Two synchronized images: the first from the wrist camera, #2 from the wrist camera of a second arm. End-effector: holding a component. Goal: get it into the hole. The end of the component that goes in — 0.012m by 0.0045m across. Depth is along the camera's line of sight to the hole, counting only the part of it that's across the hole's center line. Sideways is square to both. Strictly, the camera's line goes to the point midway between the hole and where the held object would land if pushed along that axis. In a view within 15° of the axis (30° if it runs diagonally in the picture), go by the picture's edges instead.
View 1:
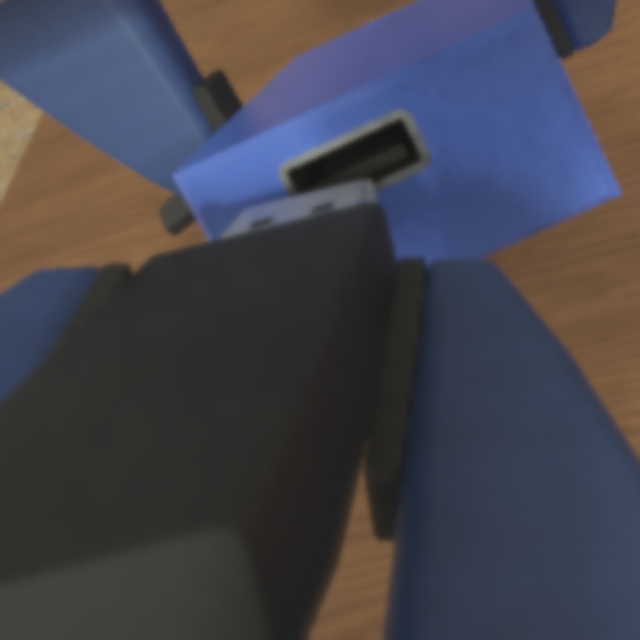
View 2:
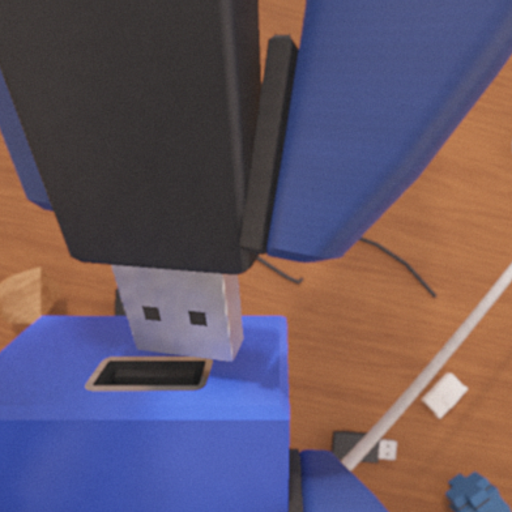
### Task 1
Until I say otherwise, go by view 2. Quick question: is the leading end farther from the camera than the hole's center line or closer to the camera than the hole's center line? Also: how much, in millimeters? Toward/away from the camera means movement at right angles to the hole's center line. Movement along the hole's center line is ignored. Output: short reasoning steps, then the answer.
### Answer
View 2: leading end at (191, 344), hole at (151, 372)
View 1: leading end at (313, 215), hole at (355, 165)
Let g be the gap along the axis, d the offset away from view 2's camera, and s the offset to the right in view 2
s ≈ 5.0 mm
In view 2 it looks 2.1 mm out along the axis: 0.8 g + 0.6 d - 0.04 s = 2.1
In view 1 it looks -1.6 mm across the axis (right is positive): 0.94 d - 0.35 s = -1.6
Solving: g = 2.8 mm, d = 0.2 mm
Answer: 0.2 mm farther

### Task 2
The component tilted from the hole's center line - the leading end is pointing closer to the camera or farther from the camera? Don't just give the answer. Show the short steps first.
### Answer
Leading end at (191, 344)
30 mm back along its center line: (128, 26)
If it were straight, that would be at (143, 29)
The difference has a component of 4.0 px closer to the camera
At about 2.49 px/mm, that's 4.0 / 2.49 = 1.6 mm
Its rear end leans asin(1.6 / 30) = 3° that way, so its leading end points farther from the camera
Answer: farther

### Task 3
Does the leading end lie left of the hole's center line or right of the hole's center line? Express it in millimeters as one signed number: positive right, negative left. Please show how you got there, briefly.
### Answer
Leading end at (191, 344), hole at (151, 372)
Gap along the axis ≈ 2.7 mm
Pushed straight in, it lands at (194, 362)
Its miss has a component of 43.2 px right
Scale that way ≈ 8.61 px/mm
Offset = 43.2 / 8.61 = 5.0 mm
Answer: +5.0

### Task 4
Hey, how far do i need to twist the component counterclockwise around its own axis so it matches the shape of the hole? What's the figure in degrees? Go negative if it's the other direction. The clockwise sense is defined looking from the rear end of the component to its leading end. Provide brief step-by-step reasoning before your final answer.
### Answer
Across its leading end, its midline runs from (145, 339) to (239, 350)
Matched to the hole, that would run from (141, 345) to (241, 344)
So it's rolled about 12° clockwise
Answer: +12

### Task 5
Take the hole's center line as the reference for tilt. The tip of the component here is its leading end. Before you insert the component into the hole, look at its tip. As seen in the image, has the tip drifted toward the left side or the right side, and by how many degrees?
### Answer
The right side, 2 degrees

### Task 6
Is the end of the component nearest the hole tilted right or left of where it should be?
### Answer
right

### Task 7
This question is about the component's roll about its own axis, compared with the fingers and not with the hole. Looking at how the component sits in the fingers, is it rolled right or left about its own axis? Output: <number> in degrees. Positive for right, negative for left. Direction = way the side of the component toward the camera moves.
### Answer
+13

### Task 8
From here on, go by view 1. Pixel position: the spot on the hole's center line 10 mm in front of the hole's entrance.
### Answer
(335, 210)

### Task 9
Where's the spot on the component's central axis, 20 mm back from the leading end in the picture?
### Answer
(244, 328)

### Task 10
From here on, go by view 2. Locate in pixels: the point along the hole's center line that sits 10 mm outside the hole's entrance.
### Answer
(134, 298)

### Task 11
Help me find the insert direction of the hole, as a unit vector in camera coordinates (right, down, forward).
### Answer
[0.00, 0.87, 0.50]

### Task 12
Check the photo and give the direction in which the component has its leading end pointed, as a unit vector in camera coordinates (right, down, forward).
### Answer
[0.02, 0.83, 0.55]

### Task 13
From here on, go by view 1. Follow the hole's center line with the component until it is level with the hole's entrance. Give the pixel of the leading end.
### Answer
(320, 203)

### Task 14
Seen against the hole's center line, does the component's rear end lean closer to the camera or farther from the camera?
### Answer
closer
